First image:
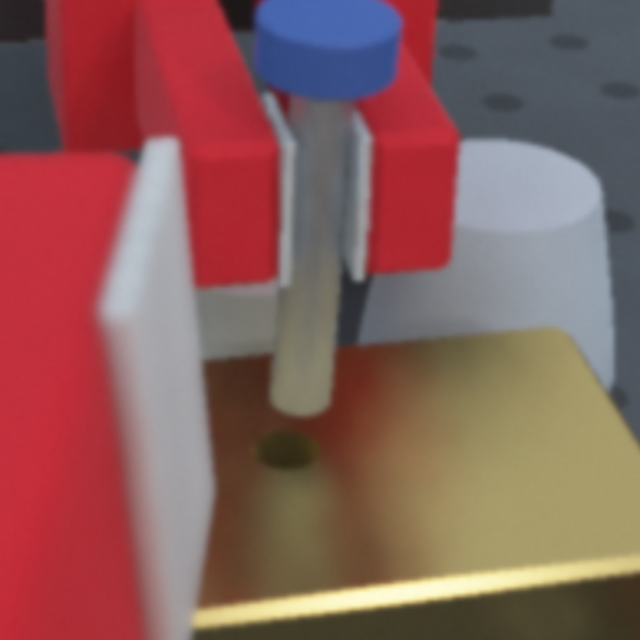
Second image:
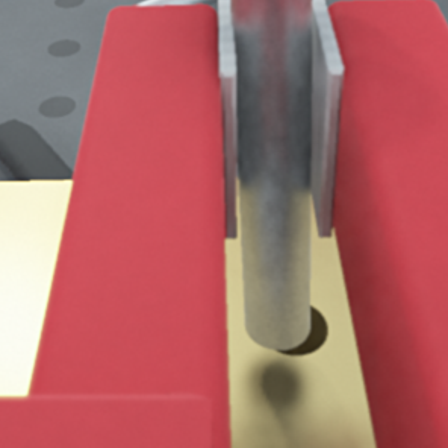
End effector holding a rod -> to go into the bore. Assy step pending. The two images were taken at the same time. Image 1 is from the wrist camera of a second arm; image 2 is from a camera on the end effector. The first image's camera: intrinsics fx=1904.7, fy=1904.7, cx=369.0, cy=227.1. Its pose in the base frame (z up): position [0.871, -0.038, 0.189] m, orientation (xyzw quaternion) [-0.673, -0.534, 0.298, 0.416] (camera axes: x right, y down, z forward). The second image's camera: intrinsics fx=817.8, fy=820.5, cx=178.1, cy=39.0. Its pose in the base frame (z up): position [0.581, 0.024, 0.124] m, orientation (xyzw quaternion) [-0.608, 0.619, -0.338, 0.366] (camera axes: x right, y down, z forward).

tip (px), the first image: (300, 398)
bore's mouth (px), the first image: (286, 450)
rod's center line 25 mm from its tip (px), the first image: (311, 245)
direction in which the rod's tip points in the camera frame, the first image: [-0.08, 0.87, 0.49]
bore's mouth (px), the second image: (293, 327)
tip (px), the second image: (277, 323)
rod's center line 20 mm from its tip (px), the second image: (274, 201)
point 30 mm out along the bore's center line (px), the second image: (300, 151)
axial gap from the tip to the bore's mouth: 5.7 mm
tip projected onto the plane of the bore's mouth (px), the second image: (276, 353)
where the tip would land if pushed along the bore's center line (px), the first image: (299, 431)
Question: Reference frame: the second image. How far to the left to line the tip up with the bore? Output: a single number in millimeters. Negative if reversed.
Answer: -2.1
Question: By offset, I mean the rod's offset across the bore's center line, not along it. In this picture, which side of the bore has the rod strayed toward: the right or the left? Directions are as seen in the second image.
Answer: It has strayed toward the left.
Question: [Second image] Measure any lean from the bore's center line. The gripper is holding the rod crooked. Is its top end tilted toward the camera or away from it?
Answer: away
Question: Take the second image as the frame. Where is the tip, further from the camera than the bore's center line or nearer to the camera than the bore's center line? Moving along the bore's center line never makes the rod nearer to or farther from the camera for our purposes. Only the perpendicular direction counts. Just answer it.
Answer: nearer
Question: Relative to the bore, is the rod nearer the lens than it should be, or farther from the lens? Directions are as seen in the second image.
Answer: Nearer
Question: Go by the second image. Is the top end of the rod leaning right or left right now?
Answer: Left
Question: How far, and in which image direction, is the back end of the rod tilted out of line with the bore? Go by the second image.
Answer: 2° to the left
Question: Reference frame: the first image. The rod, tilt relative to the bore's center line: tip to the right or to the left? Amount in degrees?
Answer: 2° left
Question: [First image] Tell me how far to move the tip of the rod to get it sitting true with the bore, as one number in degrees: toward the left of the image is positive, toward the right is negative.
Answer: -2°
